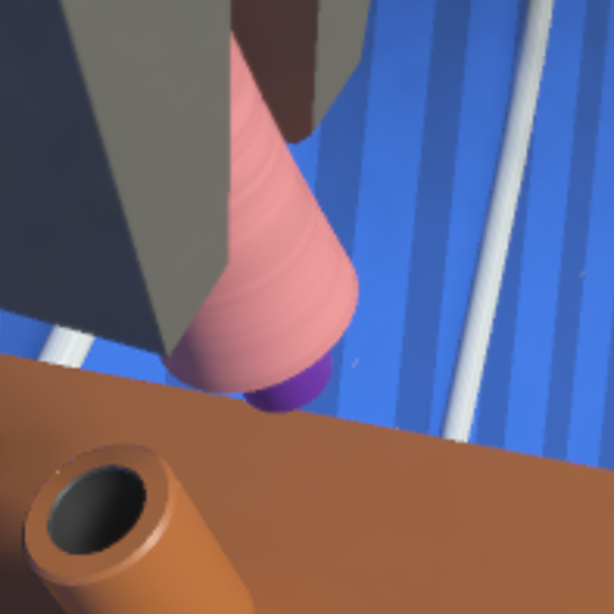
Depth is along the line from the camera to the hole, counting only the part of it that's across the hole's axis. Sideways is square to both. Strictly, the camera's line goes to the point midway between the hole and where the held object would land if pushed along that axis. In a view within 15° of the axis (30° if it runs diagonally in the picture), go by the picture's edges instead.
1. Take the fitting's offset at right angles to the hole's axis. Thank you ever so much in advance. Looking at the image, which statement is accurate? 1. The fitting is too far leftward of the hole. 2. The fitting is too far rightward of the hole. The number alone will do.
2
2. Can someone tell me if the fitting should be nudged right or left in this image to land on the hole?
It should be nudged left.
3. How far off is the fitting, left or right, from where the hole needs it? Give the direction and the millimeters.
15.5 mm right
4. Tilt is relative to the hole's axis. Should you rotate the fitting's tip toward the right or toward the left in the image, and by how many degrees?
Toward the right, 1.9°
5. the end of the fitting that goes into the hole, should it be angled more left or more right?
right
